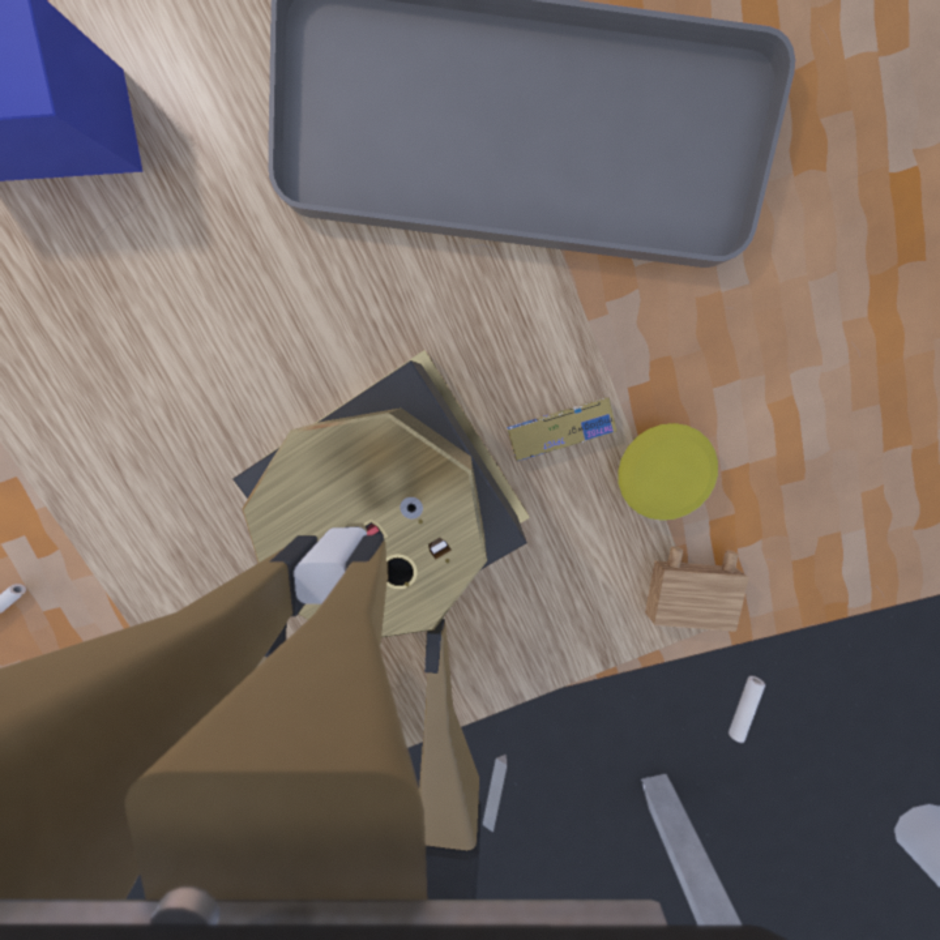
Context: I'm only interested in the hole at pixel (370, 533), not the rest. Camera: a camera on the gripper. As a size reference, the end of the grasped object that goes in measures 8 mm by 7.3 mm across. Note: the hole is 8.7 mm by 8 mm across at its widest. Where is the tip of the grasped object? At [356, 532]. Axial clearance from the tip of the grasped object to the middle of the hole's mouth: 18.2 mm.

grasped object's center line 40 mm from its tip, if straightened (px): [316, 585]
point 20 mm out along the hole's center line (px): [357, 552]
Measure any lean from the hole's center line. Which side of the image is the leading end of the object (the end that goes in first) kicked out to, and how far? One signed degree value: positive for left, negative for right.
2°
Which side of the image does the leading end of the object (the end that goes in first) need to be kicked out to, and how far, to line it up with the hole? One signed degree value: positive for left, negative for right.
-2°
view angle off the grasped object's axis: 23 deg
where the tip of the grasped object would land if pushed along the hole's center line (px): [368, 516]
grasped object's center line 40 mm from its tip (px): [321, 581]
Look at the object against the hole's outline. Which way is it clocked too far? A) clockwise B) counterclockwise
A
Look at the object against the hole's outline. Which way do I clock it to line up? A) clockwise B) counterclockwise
B
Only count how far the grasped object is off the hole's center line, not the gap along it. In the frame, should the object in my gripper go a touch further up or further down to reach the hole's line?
down
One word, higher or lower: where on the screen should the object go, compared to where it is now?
lower
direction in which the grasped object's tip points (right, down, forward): [-0.03, -0.18, 0.98]
